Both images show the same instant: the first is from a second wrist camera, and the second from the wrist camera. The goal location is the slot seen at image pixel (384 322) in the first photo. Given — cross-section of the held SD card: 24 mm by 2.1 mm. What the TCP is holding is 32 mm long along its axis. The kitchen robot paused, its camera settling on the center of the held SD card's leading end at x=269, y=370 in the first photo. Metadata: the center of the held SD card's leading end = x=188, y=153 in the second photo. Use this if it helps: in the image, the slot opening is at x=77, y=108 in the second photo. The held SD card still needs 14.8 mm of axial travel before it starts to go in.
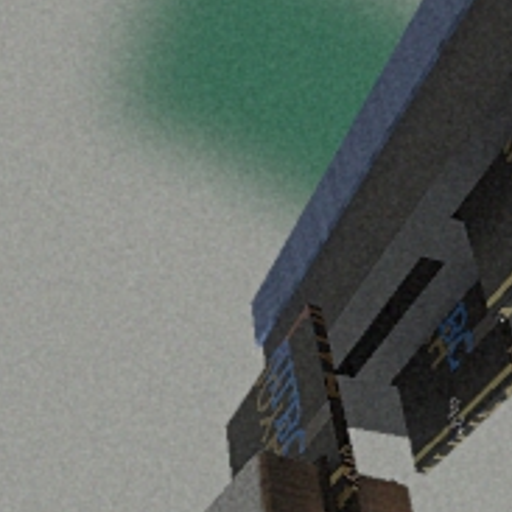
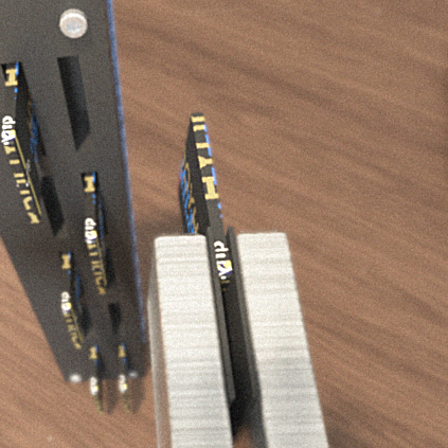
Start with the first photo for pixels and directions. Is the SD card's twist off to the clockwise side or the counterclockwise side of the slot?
clockwise

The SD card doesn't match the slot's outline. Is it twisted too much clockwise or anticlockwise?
clockwise

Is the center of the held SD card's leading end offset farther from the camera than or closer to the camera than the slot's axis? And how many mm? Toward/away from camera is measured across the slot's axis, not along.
closer, 12.5 mm

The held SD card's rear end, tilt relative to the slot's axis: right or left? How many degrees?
right, 2°

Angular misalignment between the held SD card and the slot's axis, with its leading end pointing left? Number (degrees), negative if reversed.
2

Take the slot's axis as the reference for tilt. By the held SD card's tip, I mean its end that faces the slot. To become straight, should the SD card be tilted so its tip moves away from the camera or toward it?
It should be tilted so its tip moves toward the camera.
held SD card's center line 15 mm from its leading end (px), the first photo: x=281, y=446
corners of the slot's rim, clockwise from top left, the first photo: x=421, y=255, x=446, y=262, x=354, y=377, x=332, y=373
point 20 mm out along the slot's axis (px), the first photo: x=406, y=423
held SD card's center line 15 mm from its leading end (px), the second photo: x=199, y=220
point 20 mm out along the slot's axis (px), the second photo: x=78, y=184
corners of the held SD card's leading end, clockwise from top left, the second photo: x=190, y=112, x=202, y=111, x=186, y=186, x=176, y=187
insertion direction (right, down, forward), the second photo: [-0.03, -0.89, 0.45]
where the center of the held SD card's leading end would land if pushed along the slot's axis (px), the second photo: x=181, y=97
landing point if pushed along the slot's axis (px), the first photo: x=260, y=294
